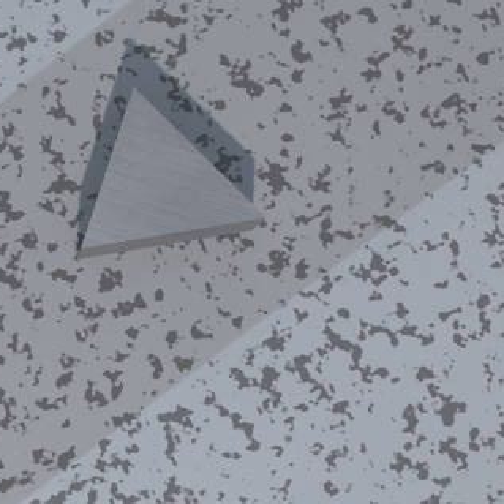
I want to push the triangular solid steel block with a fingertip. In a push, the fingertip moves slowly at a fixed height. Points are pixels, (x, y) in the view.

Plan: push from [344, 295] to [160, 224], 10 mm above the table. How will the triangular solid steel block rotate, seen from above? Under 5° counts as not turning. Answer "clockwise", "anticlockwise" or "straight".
straight
